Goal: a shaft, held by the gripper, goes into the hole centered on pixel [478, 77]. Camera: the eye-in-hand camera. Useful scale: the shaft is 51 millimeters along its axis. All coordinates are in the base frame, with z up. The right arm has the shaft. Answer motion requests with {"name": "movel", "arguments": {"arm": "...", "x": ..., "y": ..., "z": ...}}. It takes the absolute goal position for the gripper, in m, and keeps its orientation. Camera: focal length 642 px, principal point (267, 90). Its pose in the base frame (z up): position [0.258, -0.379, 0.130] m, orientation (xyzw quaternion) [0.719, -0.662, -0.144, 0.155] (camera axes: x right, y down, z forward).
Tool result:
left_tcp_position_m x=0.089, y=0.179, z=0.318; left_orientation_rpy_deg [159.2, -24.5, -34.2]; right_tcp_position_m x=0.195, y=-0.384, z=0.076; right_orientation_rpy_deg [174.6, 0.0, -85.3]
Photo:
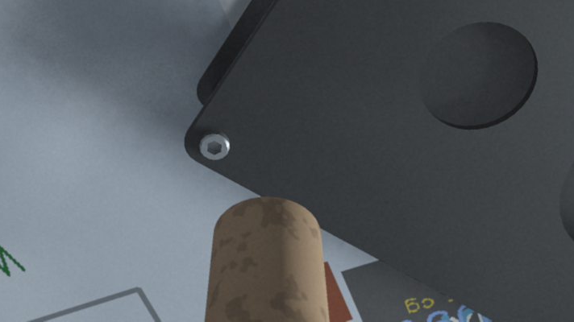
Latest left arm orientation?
[159.2, -24.5, -34.2]

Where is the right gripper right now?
x=0.195, y=-0.384, z=0.076
